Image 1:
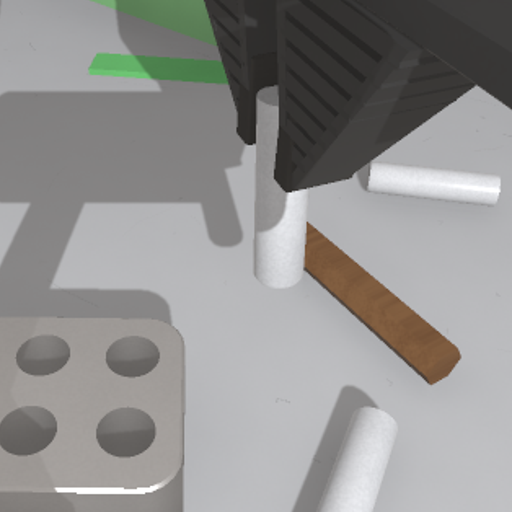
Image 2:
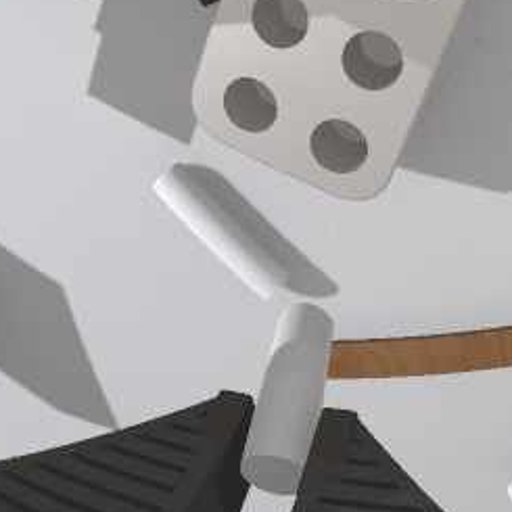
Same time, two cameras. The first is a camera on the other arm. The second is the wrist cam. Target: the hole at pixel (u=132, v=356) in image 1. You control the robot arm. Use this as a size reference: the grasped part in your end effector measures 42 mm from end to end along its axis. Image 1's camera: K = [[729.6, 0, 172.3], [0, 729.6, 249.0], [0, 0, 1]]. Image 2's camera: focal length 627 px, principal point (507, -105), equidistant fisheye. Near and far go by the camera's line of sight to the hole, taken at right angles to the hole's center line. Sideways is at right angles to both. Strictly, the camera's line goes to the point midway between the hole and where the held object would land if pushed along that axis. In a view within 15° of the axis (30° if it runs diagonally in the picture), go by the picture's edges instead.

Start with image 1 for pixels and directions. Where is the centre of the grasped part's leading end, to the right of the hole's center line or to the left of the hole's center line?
right
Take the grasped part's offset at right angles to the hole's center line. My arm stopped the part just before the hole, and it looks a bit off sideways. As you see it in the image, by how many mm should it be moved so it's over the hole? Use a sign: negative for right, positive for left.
+32 mm
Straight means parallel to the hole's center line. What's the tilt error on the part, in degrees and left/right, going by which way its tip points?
2° right
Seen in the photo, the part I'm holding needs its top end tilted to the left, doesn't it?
No
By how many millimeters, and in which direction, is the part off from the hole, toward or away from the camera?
8 mm away from the camera
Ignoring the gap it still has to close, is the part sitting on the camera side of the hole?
No
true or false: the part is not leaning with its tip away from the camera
true
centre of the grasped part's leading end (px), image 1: (278, 275)
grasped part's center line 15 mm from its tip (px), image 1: (280, 216)
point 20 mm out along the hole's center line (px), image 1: (128, 292)
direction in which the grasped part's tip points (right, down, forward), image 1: [0.05, 0.82, 0.57]
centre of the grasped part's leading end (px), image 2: (307, 321)
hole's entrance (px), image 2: (338, 146)
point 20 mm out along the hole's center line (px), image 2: (314, 187)
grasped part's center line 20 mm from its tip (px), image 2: (293, 386)
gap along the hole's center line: 19 mm
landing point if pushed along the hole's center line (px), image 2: (327, 273)
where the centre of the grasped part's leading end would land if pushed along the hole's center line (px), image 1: (271, 333)
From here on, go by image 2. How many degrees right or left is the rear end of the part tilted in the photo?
6° right.
